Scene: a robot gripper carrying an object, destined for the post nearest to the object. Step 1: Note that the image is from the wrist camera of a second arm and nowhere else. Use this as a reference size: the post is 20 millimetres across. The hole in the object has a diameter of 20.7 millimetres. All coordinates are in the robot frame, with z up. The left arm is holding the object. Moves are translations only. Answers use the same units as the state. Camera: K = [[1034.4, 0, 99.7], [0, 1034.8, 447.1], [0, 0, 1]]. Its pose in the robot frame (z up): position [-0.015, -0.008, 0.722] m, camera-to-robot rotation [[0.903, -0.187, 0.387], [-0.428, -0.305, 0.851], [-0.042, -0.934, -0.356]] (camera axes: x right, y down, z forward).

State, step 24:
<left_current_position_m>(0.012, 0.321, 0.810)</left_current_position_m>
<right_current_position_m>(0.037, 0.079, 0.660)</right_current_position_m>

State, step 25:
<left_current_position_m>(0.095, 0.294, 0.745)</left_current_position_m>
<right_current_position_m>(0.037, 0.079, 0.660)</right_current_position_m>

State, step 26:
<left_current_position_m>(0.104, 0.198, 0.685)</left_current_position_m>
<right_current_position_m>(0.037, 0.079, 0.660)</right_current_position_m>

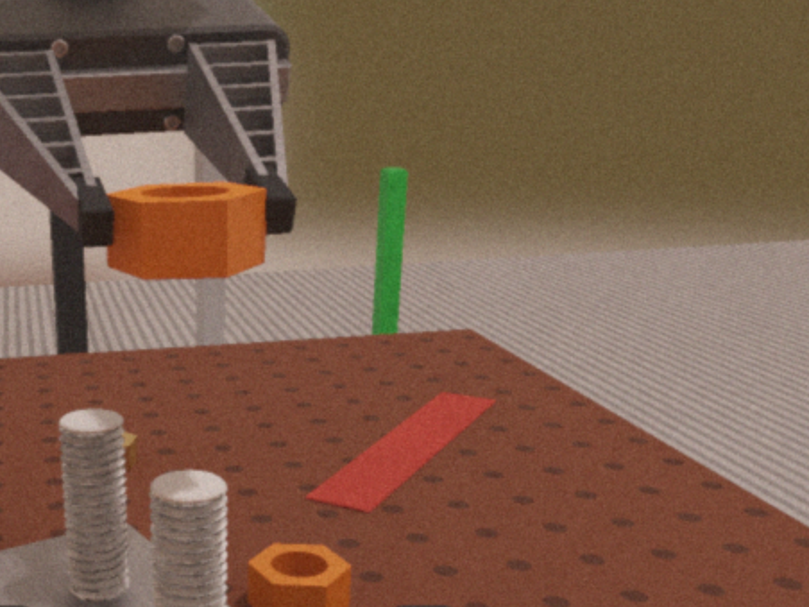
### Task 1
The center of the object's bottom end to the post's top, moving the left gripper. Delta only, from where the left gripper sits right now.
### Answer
(0.000, 0.000, -0.056)
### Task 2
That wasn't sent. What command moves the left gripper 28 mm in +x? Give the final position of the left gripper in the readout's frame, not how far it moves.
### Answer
(0.132, 0.198, 0.685)
